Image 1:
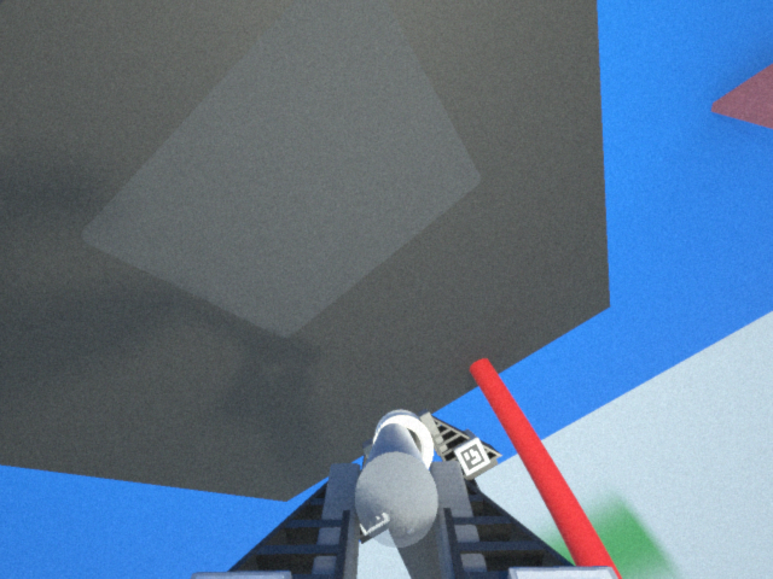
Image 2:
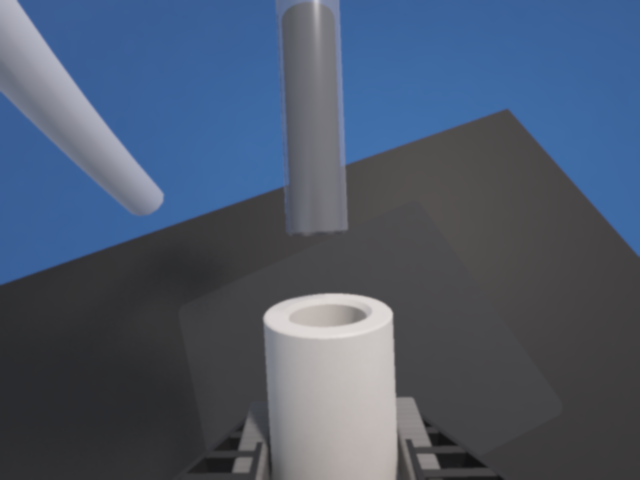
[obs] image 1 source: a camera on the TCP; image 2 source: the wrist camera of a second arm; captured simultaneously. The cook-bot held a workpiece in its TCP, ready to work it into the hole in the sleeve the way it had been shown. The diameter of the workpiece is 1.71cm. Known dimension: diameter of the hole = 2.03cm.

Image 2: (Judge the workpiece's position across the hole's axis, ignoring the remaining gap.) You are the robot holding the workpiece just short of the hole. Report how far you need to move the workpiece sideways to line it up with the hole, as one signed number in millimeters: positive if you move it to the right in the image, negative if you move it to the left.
+2 mm
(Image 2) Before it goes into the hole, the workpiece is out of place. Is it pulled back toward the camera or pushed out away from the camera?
Pushed out
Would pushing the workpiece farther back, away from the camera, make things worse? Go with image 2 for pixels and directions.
Yes
